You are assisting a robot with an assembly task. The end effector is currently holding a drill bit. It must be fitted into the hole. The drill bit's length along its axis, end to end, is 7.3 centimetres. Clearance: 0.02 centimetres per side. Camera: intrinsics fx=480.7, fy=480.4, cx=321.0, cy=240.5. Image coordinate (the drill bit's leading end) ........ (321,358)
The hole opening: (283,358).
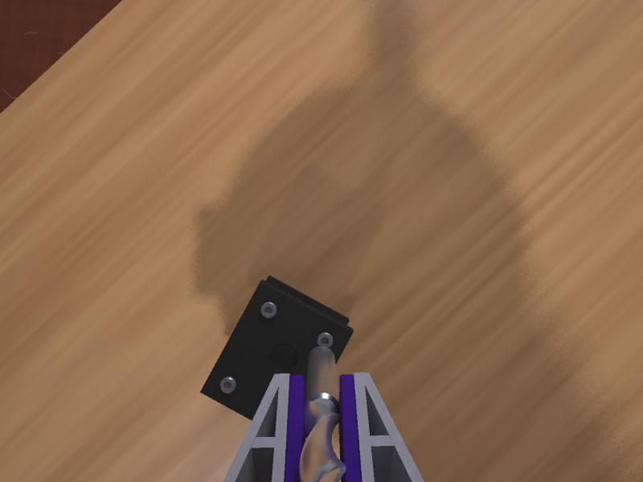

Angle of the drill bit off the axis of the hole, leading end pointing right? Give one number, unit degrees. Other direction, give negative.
0
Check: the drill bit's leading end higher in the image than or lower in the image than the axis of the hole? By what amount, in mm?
higher, 1.2 mm
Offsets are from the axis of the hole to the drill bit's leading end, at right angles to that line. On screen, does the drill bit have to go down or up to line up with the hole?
Down
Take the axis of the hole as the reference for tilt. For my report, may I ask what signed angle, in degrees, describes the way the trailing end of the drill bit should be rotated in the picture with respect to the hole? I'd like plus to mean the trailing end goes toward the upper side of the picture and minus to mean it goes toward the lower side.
+3°
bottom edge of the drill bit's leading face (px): (321,368)
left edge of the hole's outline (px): (270,358)
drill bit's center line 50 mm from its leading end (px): (322,462)
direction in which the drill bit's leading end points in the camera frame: [0.00, -0.05, 1.00]
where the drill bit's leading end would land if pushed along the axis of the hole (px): (321,353)
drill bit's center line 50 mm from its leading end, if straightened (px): (322,441)
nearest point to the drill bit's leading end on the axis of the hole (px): (281,363)
